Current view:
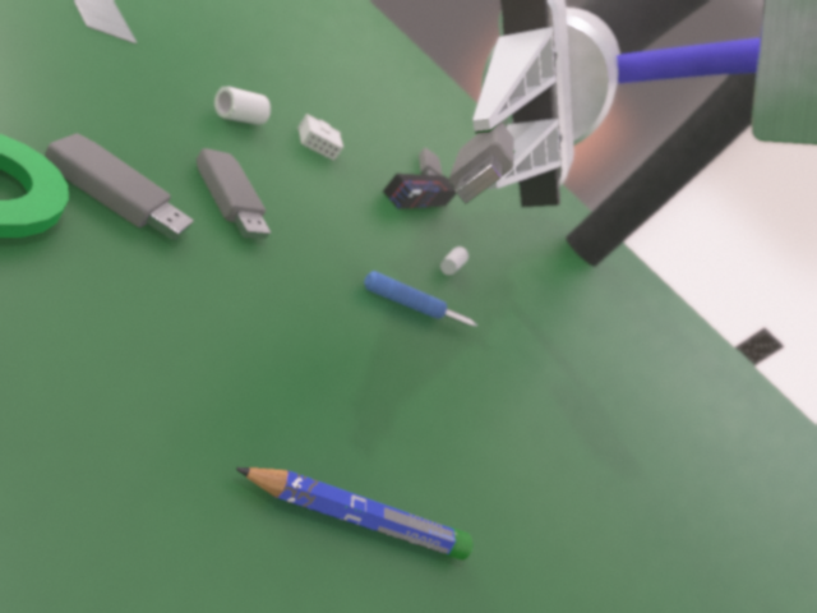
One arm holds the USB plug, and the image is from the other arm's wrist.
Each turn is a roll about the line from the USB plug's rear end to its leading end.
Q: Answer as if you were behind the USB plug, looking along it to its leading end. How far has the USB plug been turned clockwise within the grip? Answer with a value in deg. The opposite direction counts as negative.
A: 30
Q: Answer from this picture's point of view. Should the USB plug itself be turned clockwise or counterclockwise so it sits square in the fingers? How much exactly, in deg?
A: 30° clockwise
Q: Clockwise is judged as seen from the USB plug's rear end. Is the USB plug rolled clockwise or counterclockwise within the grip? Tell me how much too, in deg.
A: 30° clockwise
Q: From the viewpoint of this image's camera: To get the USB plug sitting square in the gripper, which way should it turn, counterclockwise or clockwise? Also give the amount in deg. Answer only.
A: 30° clockwise
